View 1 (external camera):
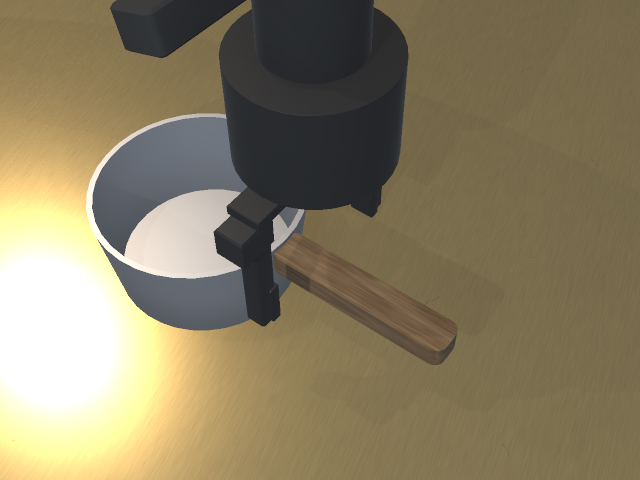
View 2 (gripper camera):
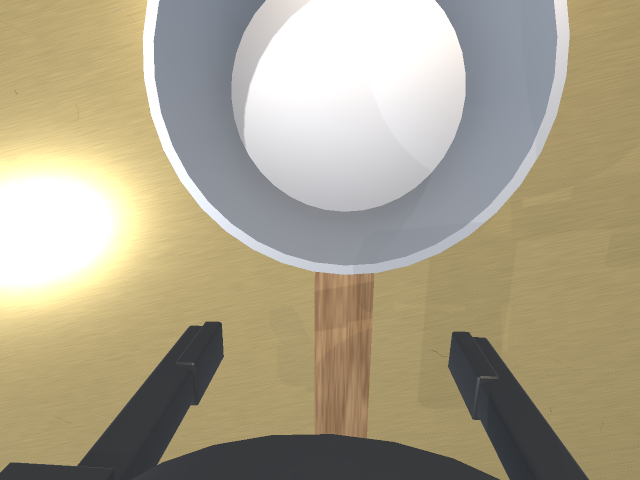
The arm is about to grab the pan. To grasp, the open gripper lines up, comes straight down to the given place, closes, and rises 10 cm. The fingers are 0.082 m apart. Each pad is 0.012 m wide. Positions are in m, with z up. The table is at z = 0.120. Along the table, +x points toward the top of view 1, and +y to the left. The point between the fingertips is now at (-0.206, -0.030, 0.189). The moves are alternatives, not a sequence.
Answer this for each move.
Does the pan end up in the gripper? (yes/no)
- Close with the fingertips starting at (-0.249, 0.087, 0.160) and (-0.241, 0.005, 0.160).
no
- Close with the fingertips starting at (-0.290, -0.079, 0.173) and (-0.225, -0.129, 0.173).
no
